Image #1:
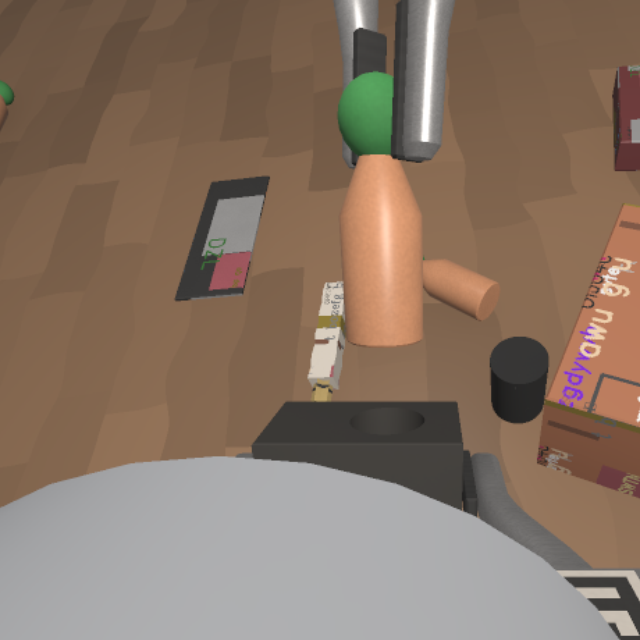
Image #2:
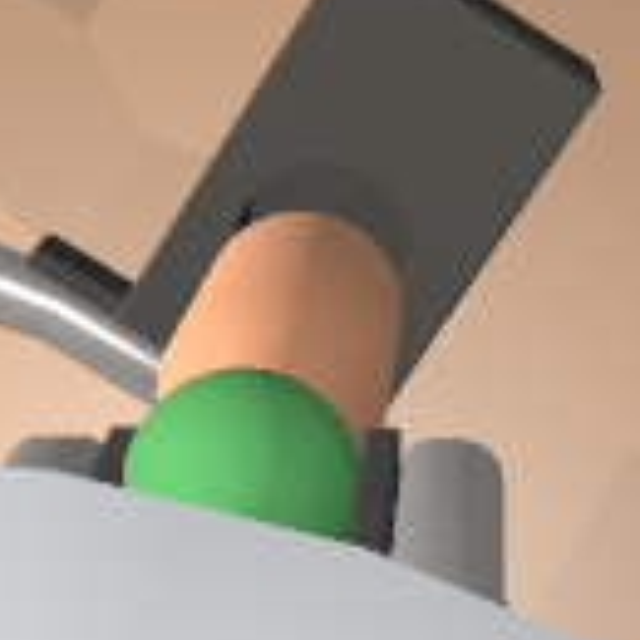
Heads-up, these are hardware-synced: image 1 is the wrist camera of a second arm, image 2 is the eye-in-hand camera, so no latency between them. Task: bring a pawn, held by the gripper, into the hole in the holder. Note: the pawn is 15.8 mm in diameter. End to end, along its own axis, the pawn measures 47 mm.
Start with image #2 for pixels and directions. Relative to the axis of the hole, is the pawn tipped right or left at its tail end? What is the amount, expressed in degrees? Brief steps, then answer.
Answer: Leading end at (304, 306)
30 mm back along its center line: (261, 429)
If it were straight, that would be at (259, 429)
The difference has a component of 2.4 px right
At about 15.38 px/mm, that's 2.4 / 15.38 = 0.2 mm
Its tail end leans asin(0.2 / 30) = 0° that way
=> 0 degrees
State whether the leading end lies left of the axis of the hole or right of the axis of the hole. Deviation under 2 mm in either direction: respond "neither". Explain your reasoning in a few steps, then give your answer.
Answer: Leading end at (304, 306), hole at (323, 252)
Gap along the axis ≈ 17.8 mm
Pushed straight in, it lands at (323, 253)
Its miss has a component of 0.3 px right
Scale that way ≈ 11.17 px/mm
Offset = 0.3 / 11.17 = 0.0 mm
=> neither
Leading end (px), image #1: (385, 339)
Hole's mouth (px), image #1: (387, 420)
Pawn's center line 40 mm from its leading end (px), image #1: (377, 119)
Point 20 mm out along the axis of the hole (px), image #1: (384, 329)
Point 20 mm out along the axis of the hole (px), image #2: (301, 313)
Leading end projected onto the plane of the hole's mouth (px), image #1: (387, 420)
